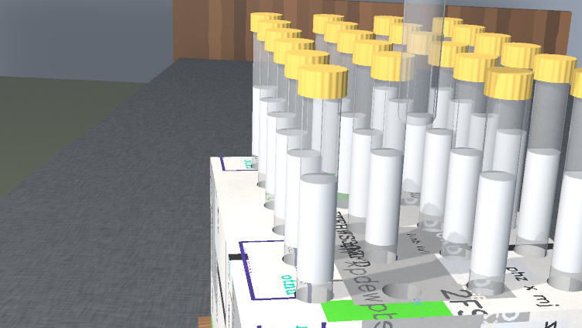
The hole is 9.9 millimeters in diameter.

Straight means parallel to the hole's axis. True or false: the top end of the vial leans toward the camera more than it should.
True
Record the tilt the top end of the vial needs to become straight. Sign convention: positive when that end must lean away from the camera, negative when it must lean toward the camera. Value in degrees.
12°
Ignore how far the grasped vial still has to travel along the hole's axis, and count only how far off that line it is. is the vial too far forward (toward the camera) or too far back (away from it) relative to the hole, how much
too far back, 1 mm
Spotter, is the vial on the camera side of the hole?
No
